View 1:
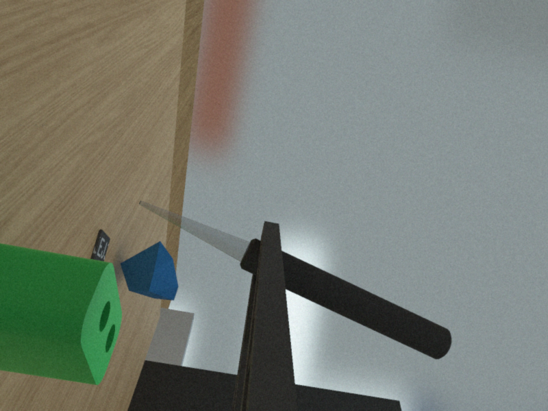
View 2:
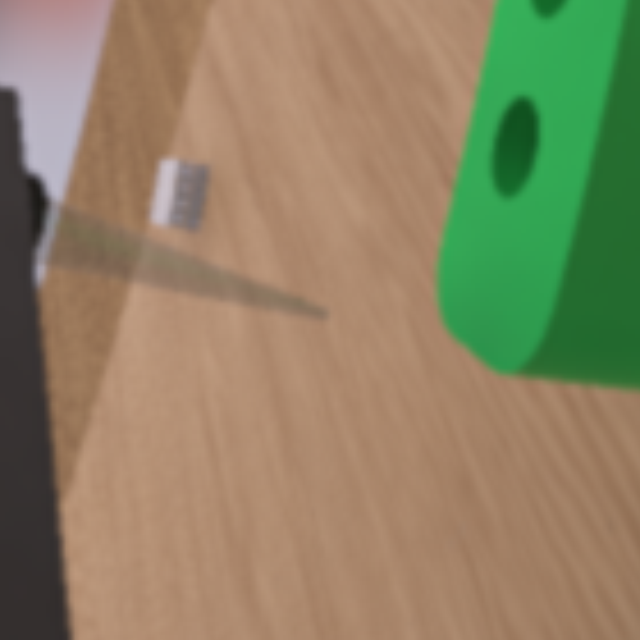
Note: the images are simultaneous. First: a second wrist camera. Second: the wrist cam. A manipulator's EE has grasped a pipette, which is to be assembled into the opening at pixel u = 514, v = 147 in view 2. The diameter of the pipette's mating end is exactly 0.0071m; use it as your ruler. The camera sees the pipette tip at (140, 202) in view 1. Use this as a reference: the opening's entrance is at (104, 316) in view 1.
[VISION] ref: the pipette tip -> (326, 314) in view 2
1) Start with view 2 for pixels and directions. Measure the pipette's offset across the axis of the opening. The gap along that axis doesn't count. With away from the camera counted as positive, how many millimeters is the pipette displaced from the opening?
32.1 mm

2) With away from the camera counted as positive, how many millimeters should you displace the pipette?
-32.1 mm

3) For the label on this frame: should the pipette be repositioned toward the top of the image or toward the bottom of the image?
Top

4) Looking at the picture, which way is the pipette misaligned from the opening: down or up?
Down

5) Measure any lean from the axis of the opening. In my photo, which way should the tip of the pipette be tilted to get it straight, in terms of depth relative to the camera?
Toward the camera

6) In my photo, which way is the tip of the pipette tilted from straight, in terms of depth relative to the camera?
Away from the camera

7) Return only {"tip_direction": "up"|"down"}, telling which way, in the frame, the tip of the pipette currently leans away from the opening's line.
{"tip_direction": "down"}
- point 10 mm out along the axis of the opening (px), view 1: (136, 321)
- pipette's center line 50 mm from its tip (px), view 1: (281, 268)
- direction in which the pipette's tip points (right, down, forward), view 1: [-0.90, -0.43, -0.07]
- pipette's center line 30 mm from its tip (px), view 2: (91, 245)
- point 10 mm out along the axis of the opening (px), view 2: (417, 128)
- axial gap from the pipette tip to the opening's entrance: 4.3 mm
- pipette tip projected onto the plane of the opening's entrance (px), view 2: (361, 320)
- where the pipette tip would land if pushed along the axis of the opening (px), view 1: (126, 199)
